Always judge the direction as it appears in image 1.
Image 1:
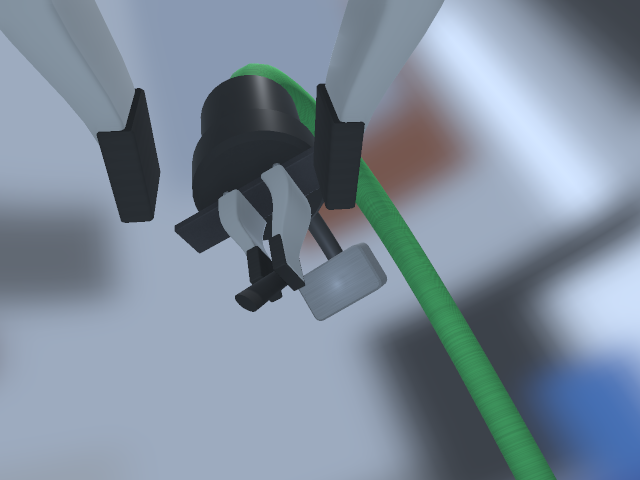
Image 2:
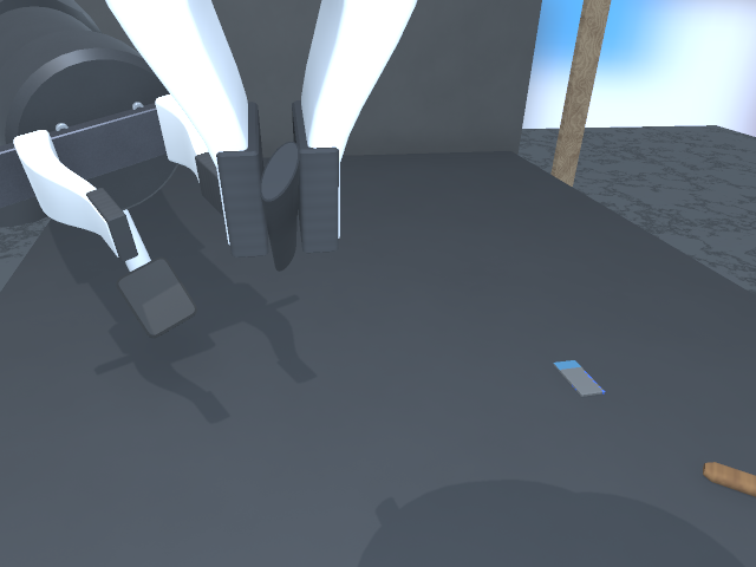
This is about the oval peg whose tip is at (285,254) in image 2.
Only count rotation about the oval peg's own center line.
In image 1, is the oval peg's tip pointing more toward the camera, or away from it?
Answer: Toward
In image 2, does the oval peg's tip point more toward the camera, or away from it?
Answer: Away
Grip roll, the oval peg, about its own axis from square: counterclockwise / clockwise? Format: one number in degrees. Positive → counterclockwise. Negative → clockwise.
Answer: +29
